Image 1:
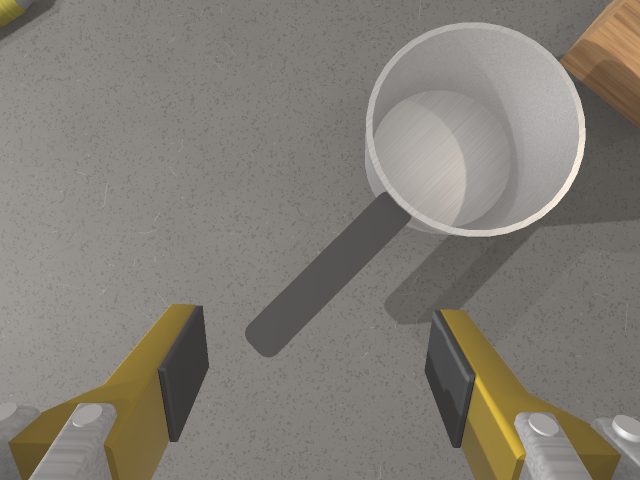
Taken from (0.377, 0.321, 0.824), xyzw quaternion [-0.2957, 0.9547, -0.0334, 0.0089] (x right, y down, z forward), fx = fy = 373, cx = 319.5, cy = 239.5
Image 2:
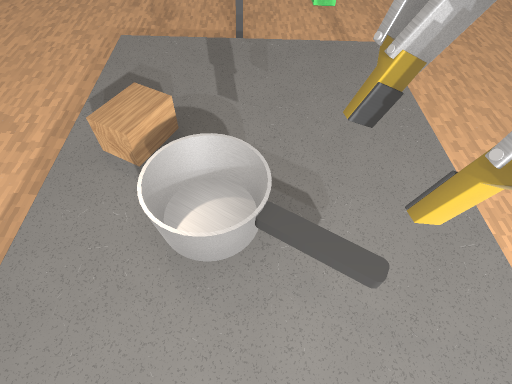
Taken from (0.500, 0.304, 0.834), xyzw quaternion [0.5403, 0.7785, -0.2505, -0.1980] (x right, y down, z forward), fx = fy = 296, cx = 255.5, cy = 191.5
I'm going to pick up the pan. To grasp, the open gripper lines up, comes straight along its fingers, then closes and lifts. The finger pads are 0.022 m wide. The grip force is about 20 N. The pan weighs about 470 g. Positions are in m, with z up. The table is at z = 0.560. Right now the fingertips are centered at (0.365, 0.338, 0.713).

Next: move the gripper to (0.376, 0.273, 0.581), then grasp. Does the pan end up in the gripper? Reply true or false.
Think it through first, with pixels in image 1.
Open fingertips: (312, 205) and (411, 207)
Their height above the table: 0.021 m
Way in: a finger hits the pan at (447, 230).
Answer: false

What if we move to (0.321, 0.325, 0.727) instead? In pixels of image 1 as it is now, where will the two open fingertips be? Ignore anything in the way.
(363, 401) and (620, 406)

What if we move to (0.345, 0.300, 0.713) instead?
(336, 267) and (554, 272)

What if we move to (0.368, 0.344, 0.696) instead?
(205, 336) and (398, 340)

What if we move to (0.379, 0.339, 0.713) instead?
(168, 310) and (389, 315)
